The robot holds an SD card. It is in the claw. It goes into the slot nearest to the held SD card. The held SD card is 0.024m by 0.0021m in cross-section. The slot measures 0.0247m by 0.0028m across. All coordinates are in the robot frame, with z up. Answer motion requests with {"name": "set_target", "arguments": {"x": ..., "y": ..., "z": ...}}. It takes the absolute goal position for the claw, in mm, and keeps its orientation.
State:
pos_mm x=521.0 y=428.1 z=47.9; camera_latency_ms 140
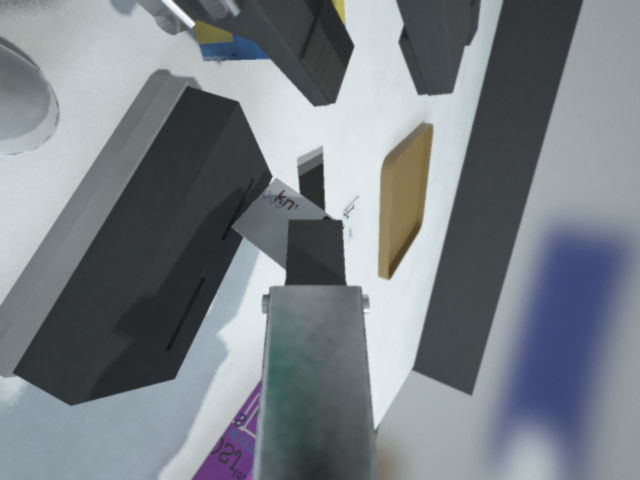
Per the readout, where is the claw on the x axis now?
521.0
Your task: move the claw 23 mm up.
{"name": "set_target", "arguments": {"x": 521.0, "y": 428.1, "z": 70.9}}
